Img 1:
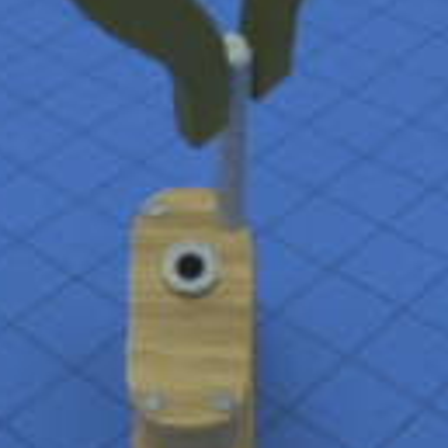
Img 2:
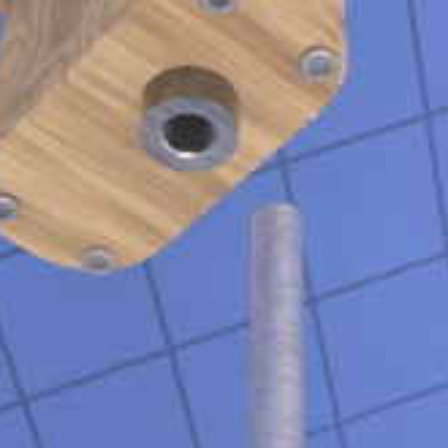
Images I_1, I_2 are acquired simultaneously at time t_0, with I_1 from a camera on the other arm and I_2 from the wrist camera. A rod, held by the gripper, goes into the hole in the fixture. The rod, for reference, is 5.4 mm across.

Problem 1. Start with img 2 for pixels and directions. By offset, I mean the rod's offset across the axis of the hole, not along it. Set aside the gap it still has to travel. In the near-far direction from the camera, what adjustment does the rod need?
Move it nearer the camera.
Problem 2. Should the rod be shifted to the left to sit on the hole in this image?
Yes
